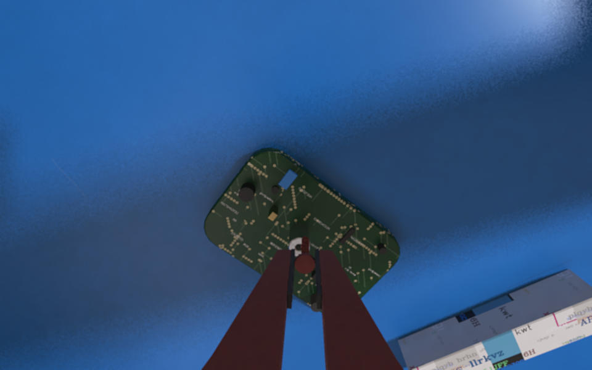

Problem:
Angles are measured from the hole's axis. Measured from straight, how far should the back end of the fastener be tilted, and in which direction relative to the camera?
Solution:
5°, away from the camera

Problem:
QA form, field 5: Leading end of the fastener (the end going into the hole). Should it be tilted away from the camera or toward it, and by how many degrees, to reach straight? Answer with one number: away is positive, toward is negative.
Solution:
-5°

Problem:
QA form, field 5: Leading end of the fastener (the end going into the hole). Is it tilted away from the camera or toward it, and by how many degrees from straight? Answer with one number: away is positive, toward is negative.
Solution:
5°

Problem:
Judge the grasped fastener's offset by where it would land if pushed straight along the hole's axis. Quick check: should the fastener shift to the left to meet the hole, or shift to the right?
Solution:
It should shift to the left.

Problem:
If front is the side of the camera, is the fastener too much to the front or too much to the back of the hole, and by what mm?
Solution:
Too much to the front, 8 mm.
